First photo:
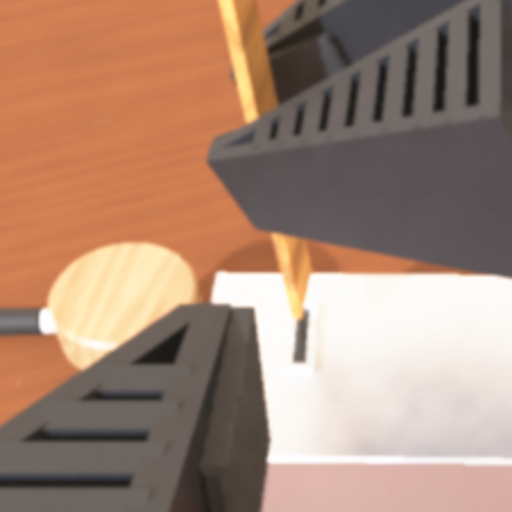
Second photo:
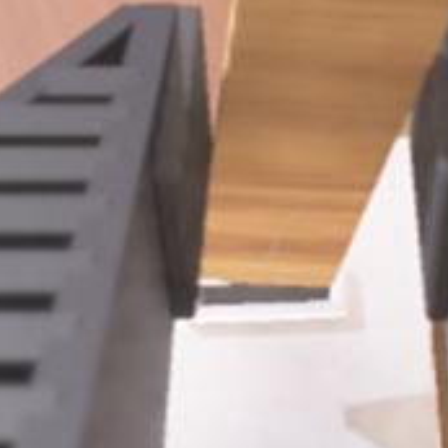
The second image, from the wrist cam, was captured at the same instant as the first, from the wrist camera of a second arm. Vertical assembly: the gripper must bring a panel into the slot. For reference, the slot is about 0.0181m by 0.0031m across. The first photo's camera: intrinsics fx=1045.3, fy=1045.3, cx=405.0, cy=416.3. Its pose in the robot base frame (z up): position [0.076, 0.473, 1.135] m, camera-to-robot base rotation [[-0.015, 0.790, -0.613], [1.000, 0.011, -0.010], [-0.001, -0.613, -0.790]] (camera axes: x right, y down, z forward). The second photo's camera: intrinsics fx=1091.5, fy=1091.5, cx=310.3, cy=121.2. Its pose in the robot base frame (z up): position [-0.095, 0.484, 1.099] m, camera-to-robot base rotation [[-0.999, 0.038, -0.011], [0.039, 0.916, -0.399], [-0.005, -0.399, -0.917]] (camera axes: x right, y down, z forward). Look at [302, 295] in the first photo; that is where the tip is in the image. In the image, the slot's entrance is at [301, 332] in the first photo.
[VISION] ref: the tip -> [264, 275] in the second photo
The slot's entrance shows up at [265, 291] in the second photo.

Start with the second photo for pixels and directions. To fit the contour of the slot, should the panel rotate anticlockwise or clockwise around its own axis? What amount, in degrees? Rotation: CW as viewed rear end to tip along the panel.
Anticlockwise, 2°
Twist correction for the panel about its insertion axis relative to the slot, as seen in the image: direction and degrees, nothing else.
counterclockwise 2°
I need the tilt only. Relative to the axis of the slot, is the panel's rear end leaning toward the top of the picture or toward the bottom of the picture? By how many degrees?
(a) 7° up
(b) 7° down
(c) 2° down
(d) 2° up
a
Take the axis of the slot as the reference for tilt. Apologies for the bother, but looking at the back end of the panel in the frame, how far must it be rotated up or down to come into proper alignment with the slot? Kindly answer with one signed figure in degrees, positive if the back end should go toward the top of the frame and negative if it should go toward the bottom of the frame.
-7°
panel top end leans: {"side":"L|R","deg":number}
{"side":"R","deg":9}
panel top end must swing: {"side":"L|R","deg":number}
{"side":"L","deg":9}
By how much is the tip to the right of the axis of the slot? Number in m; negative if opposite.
0.0004
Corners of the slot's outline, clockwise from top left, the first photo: [297, 304], [310, 305], [305, 362], [291, 361]
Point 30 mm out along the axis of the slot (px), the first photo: [289, 237]
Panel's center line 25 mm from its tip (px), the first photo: [281, 199]
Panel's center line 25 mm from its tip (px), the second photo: [290, 186]
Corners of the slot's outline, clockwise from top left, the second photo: [198, 282], [331, 277], [332, 300], [198, 305]
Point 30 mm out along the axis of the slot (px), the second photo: [253, 222]
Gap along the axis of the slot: 0.0122 m
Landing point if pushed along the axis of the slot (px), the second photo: [268, 299]
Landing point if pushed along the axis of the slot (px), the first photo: [306, 331]
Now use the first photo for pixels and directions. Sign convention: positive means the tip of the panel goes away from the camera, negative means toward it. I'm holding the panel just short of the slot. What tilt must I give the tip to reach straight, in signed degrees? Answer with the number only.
10
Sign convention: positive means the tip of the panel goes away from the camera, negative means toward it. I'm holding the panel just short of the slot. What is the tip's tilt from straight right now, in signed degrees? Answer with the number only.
-10
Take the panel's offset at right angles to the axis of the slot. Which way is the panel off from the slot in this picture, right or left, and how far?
Right, 1.2 mm
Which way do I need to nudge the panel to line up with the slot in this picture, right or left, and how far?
Left, 1.2 mm
